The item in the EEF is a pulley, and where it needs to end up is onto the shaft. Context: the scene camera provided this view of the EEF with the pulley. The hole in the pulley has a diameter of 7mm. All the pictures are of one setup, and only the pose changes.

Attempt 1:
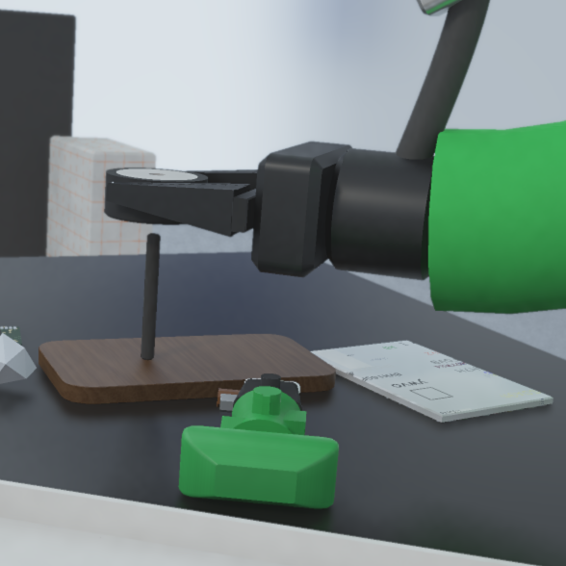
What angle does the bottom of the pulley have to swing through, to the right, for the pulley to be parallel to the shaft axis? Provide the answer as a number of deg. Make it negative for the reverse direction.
0

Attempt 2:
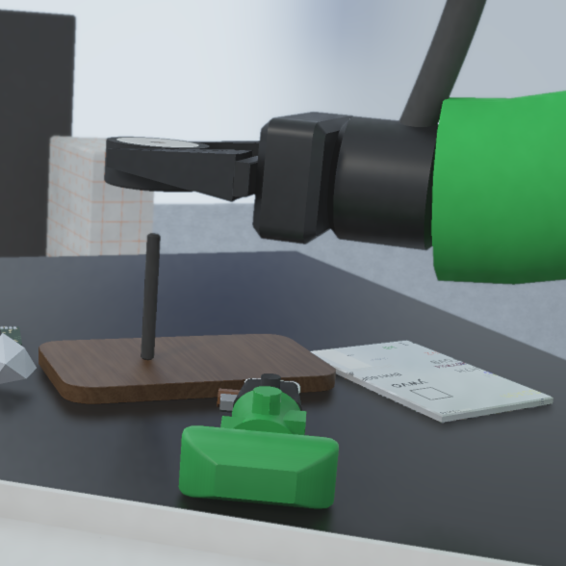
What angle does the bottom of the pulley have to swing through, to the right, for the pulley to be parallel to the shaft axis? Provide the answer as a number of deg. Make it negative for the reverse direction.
1

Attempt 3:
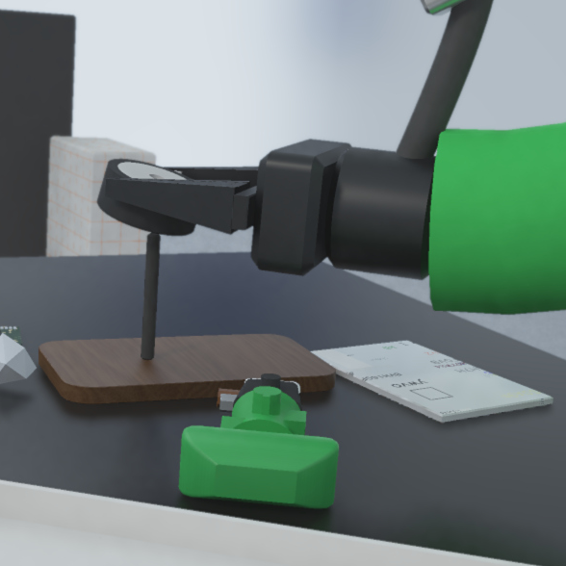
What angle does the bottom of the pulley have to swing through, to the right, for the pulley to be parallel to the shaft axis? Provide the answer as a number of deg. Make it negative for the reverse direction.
13
